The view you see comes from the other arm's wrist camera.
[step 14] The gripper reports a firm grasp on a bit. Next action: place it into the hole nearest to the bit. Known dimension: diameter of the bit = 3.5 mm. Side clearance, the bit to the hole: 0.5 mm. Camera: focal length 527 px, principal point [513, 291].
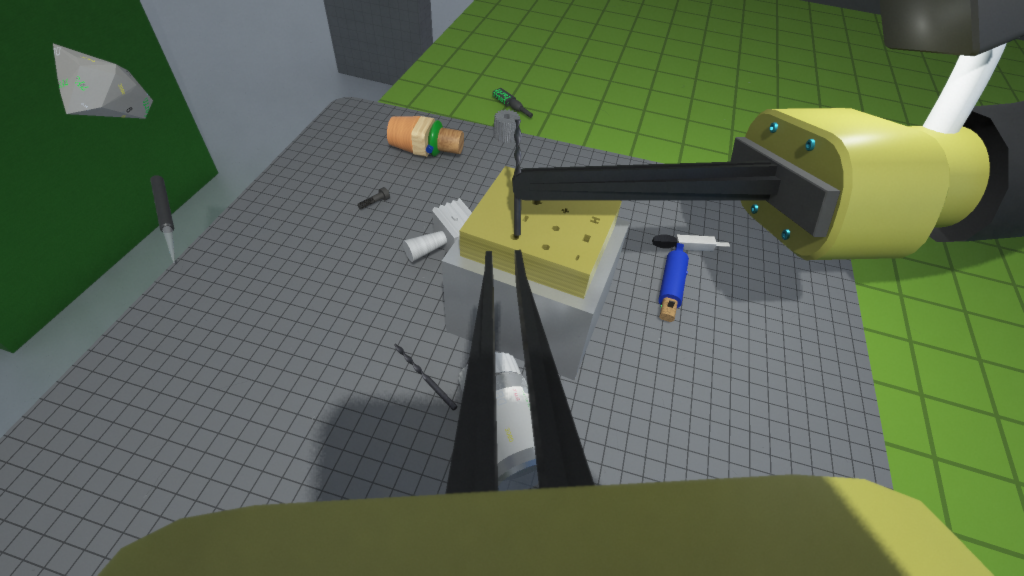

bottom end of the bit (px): [517, 234]
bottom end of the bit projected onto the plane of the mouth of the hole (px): [517, 237]
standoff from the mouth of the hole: 1.6 mm

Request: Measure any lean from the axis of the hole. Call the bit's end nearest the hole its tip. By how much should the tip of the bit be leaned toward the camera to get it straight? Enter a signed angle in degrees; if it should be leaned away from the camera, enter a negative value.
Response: -20°

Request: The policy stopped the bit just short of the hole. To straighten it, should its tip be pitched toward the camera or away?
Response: Its tip should be pitched away from the camera.
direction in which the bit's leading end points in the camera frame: [0.00, 0.87, 0.49]
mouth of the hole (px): [514, 236]

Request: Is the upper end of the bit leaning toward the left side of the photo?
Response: Yes

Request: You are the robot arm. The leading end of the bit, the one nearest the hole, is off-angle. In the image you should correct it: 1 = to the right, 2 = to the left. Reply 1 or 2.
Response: 2
